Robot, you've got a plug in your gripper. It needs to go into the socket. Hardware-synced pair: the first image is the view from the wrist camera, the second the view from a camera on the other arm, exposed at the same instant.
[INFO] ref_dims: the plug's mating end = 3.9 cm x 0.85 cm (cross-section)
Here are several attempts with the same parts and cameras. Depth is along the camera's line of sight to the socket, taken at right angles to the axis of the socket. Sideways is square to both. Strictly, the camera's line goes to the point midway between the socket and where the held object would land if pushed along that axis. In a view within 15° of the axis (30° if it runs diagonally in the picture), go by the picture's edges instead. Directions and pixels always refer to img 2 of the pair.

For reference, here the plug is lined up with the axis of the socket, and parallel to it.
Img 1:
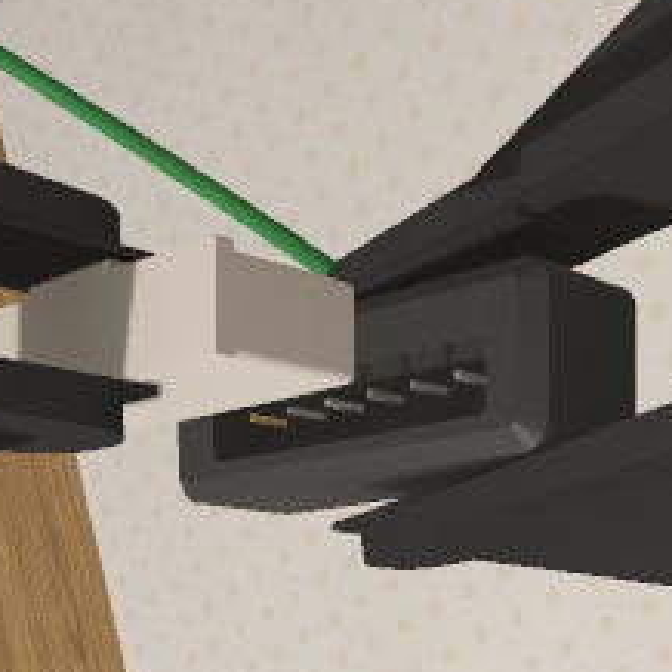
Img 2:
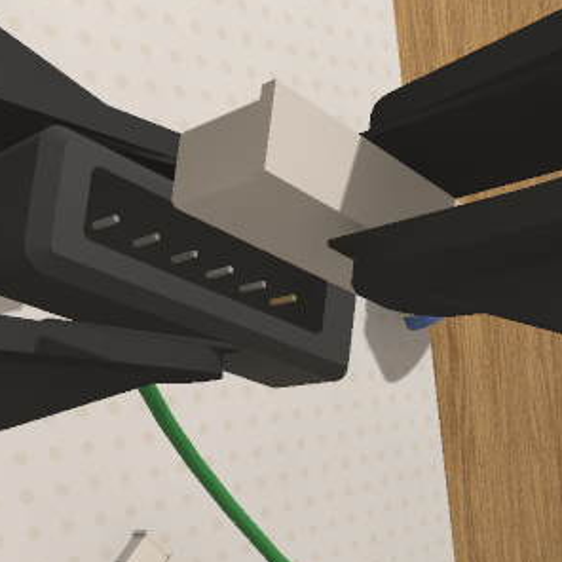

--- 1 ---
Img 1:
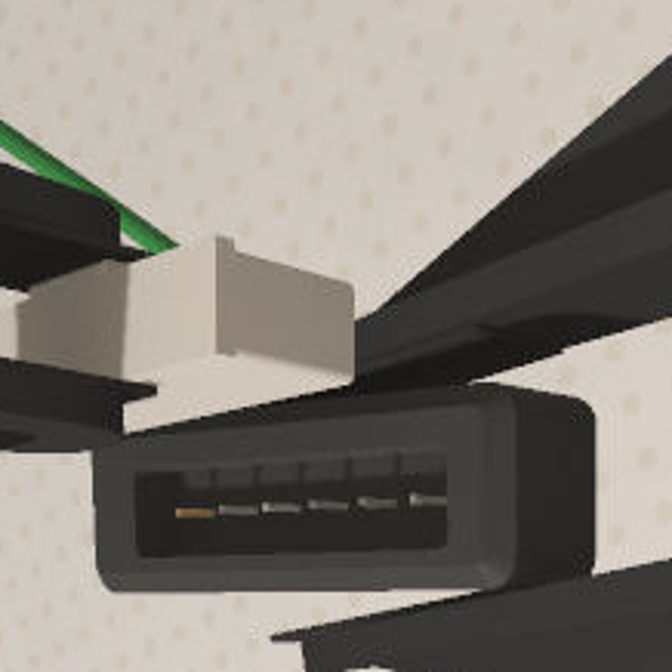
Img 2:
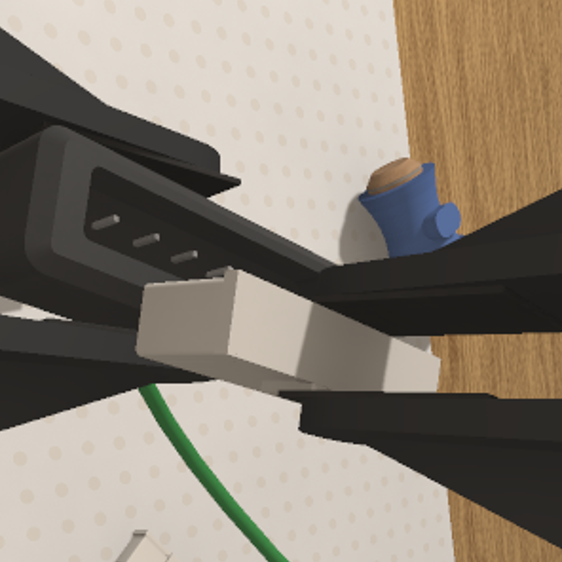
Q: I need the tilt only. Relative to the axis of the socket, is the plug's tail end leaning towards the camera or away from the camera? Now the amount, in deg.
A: away, 4°
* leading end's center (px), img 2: x=254, y=357
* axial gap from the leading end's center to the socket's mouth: 4.1 mm

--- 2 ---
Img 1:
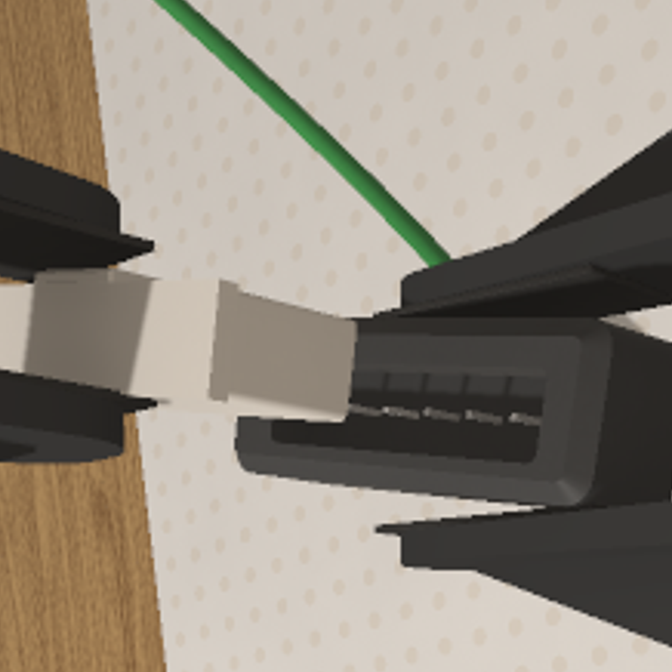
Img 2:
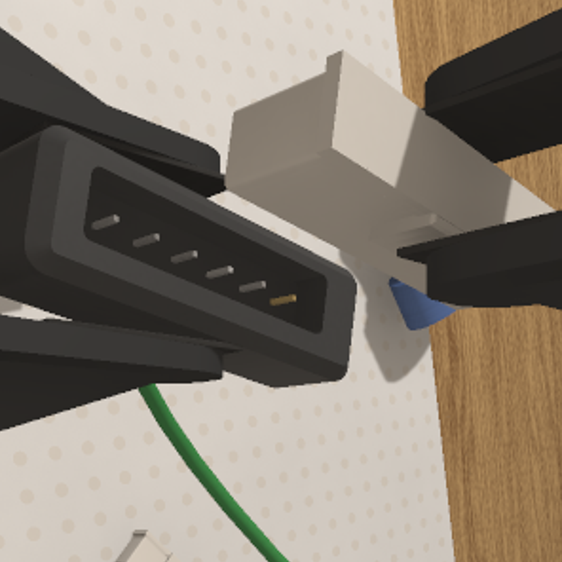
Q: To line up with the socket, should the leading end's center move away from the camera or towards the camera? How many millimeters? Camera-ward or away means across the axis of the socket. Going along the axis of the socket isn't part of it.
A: away, 0.3 mm
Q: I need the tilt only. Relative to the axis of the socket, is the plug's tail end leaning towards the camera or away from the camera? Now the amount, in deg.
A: 0°
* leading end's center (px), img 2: x=359, y=223
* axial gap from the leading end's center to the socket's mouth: 25.5 mm
